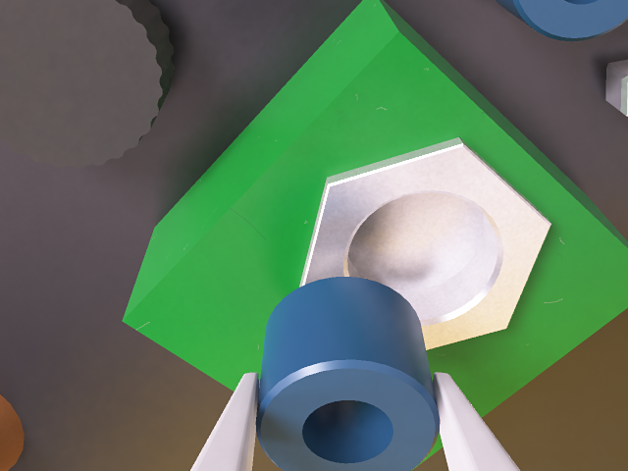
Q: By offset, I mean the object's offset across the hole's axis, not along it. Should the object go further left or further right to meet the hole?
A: right
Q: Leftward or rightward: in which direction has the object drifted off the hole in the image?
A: Leftward
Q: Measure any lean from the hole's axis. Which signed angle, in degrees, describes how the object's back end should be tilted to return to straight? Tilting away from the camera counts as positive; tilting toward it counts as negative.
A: -2°
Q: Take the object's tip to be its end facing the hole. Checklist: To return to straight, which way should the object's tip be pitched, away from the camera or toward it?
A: The tip should be pitched 2° away from the camera.
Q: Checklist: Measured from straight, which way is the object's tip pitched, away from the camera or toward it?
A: The tip is pitched 2° toward the camera.
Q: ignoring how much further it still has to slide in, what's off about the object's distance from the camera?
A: it's too far
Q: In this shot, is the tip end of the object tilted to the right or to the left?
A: It's tilted to the right.
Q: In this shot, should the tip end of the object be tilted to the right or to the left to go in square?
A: It should be tilted to the left.
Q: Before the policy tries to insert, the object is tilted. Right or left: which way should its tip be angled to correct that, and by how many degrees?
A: Left, 3 degrees
